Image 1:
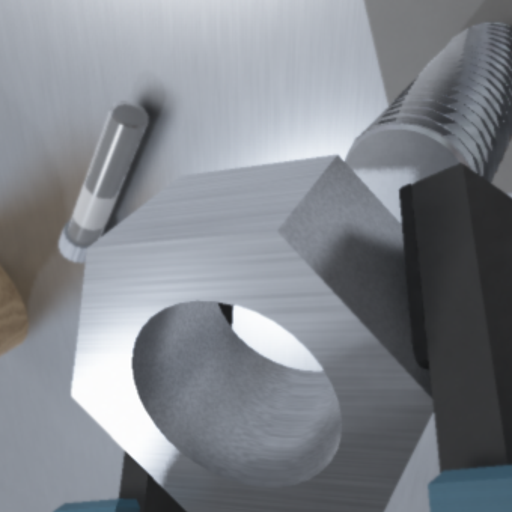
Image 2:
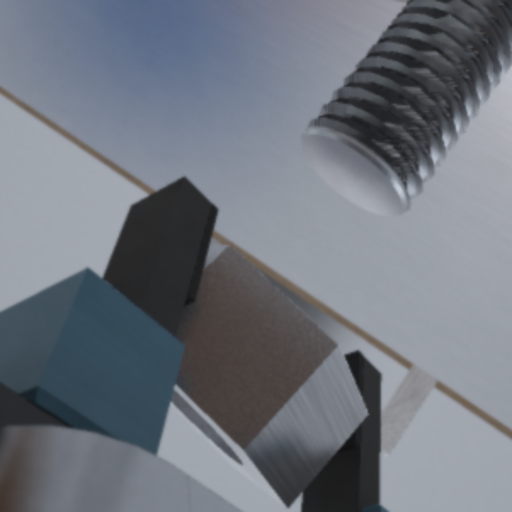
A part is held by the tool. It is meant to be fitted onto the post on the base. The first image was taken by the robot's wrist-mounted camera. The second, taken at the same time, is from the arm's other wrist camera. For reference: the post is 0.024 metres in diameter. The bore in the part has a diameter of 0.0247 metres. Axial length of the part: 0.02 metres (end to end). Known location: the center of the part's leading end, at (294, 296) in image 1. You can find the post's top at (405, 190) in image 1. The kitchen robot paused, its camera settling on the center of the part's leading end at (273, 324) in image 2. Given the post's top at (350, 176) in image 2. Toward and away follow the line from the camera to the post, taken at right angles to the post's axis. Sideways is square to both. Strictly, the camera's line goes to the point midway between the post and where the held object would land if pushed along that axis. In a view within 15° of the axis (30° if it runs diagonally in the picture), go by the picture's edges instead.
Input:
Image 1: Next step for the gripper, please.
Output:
Tilt the part's back end 4° left and 8° to the far side, pivoting on its leading end. Move the part 4 mm right and 5 mm to the near side. Then push it straight on.
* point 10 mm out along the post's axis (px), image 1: (384, 219)
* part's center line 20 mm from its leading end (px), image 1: (232, 396)
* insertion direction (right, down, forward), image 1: [0.45, -0.44, 0.78]
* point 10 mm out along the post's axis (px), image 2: (318, 219)
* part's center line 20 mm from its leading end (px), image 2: (190, 410)
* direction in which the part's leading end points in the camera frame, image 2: [0.66, -0.66, 0.35]
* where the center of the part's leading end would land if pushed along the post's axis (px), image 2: (366, 199)
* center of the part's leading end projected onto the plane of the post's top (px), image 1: (371, 198)

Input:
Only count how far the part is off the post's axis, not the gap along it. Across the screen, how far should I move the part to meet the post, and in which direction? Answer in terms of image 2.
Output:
5 mm to the left

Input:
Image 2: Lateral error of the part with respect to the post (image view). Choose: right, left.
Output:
Right
